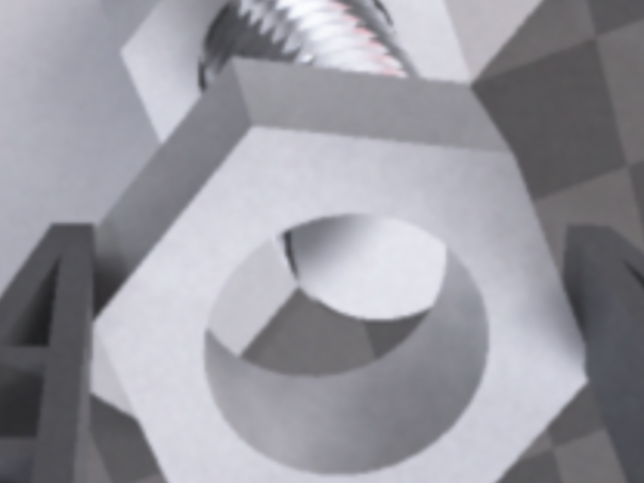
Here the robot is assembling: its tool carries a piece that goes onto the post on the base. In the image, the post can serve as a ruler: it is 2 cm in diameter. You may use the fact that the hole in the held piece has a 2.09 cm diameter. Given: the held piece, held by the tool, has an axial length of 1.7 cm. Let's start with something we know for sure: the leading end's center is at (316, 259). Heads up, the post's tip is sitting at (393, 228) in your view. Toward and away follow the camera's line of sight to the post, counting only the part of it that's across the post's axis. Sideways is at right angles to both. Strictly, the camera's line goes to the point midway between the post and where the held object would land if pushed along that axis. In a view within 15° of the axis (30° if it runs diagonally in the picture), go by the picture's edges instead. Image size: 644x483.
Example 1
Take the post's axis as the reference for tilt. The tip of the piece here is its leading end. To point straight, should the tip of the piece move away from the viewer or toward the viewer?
toward

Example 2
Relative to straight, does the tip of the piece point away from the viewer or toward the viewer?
away

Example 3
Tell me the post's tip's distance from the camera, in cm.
18.1 cm

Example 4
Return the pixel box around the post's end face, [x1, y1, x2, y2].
[291, 133, 493, 318]

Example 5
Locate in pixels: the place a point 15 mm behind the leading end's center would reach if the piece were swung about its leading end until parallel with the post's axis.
(364, 355)

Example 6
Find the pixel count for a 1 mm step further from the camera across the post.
9.8

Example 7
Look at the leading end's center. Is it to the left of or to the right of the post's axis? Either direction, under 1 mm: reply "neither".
left

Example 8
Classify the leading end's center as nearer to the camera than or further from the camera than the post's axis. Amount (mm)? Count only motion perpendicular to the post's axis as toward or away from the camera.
nearer, 8.0 mm

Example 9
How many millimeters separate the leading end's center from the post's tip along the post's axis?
11.7 mm

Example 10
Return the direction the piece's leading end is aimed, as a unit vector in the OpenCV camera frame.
[-0.05, -0.36, 0.93]

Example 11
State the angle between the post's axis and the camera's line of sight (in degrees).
32 deg

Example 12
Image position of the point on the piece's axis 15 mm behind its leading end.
(342, 336)

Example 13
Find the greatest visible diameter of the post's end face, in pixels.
210 px

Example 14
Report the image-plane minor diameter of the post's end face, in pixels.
177 px

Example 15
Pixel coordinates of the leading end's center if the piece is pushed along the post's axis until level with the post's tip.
(284, 194)

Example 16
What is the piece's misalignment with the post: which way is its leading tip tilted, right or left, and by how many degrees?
Right, 3 degrees
